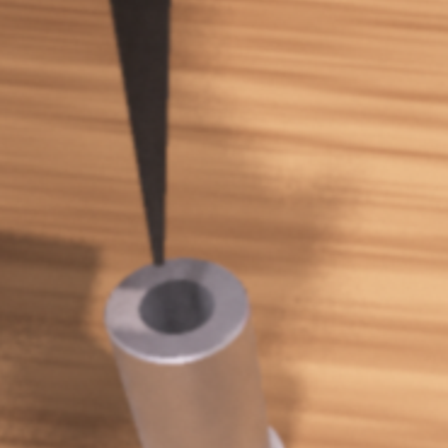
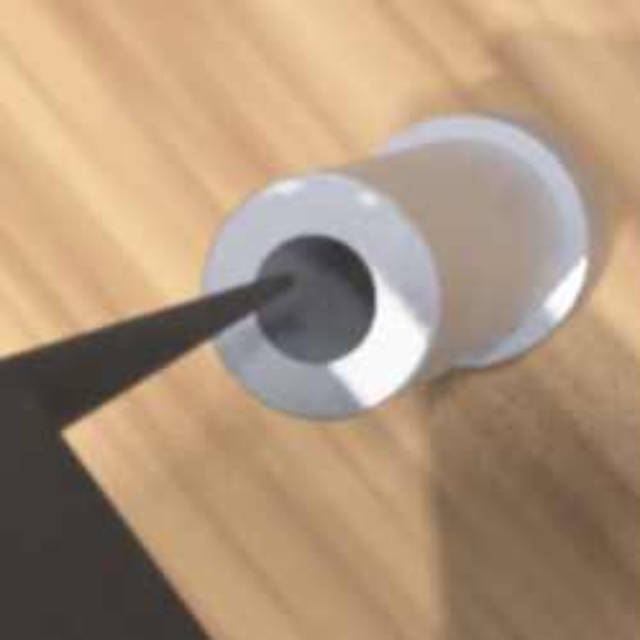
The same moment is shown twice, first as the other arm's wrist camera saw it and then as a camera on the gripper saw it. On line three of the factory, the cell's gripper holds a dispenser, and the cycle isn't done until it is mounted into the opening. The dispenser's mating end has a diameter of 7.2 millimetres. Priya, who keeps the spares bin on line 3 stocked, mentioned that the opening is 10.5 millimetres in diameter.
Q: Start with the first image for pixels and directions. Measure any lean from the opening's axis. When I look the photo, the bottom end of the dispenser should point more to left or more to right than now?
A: right
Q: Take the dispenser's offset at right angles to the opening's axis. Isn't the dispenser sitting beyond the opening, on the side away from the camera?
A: No
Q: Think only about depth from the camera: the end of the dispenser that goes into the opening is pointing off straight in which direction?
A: Toward the camera
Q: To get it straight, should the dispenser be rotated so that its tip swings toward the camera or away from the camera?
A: Away from the camera
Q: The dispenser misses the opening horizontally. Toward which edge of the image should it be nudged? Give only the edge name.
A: right
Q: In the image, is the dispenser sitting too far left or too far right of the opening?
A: Left
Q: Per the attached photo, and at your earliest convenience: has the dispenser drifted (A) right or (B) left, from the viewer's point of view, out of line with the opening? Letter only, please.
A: B
